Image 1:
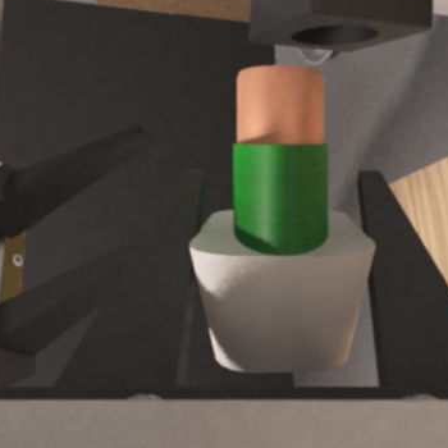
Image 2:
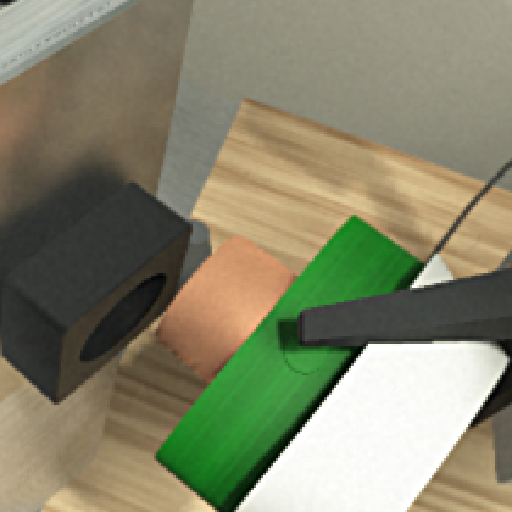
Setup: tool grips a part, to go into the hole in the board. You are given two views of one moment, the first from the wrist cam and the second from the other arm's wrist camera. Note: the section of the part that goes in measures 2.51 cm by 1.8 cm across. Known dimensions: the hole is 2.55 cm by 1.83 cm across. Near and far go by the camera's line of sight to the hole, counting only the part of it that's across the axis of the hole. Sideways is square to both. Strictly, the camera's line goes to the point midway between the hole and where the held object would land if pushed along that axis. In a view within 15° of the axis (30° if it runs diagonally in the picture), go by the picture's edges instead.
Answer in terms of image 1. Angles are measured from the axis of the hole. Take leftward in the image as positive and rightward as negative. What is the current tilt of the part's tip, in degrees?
2°
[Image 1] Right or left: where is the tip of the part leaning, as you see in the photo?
left
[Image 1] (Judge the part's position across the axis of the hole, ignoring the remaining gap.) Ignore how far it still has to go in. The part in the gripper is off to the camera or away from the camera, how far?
To the camera, 12.0 mm.
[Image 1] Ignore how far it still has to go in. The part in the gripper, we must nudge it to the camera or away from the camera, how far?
Away from the camera, 12.0 mm.
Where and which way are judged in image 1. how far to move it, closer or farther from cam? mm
farther, 12.0 mm
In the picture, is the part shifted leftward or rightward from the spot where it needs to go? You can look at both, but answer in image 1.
It's shifted leftward.
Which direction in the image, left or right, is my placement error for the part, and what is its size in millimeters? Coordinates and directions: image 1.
Left, 11.3 mm
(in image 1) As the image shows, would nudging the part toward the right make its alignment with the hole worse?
No
